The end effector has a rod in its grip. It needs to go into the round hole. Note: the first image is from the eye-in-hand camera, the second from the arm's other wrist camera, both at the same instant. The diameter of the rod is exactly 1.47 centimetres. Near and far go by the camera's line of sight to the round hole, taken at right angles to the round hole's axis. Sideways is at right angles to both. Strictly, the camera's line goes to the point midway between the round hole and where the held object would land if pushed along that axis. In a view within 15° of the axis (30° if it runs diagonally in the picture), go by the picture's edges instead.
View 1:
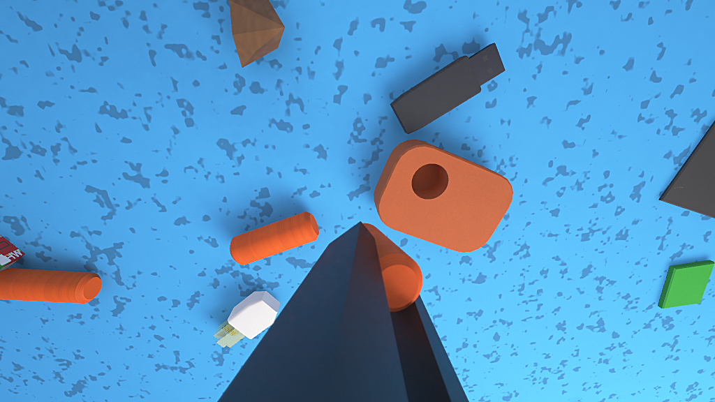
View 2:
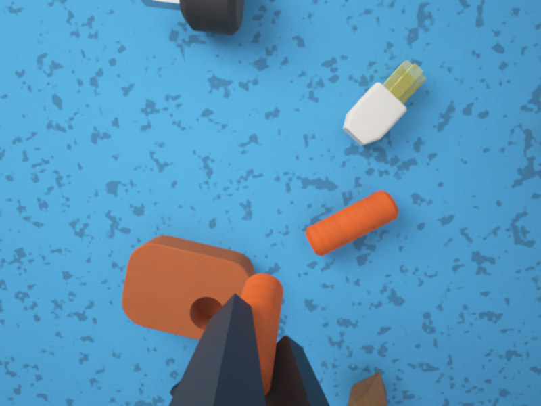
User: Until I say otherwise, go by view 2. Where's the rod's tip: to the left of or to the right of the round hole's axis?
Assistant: right
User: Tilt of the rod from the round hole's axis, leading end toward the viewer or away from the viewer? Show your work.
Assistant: Leading end at (264, 286)
20 mm back along its center line: (255, 326)
If it were straight, that would be at (261, 312)
The difference has a component of 15.8 px away from the viewer
At about 3.0 px/mm, that's 15.8 / 3.0 = 5.3 mm
Its back end leans asin(5.3 / 20) = 15° that way, so its leading end points toward the viewer
Answer: toward
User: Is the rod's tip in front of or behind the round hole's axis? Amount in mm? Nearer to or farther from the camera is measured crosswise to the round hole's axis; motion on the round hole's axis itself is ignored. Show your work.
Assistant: View 2: leading end at (264, 286), round hole at (207, 313)
View 1: leading end at (362, 241), round hole at (430, 181)
Let g be the gap along the axis, d the offset away from view 2's camera, and s the offset to the right in view 2
s ≈ 18.7 mm
In view 2 it looks -17.1 mm out along the axis: 0.51 g + 0.86 d - 0.11 s = -17.1
In view 1 it looks 33.0 mm across the axis (down is positive): -0.97 d + 0.25 s = 33.0
Solving: g = 19.7 mm, d = -29.2 mm
Answer: in front, 29.2 mm
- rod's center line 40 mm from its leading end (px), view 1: (395, 284)
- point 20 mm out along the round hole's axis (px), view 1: (446, 197)
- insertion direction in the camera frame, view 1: [-0.05, -0.35, 0.94]
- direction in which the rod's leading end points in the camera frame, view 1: [-0.18, -0.12, 0.98]
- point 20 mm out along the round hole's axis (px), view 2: (194, 338)
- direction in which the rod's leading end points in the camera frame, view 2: [0.13, -0.37, 0.92]
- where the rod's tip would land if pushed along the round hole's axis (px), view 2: (267, 268)
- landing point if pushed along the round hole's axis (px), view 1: (359, 219)
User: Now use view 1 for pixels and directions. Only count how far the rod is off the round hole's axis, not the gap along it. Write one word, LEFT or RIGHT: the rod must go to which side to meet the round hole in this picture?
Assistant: RIGHT
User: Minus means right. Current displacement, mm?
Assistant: 34.7 mm
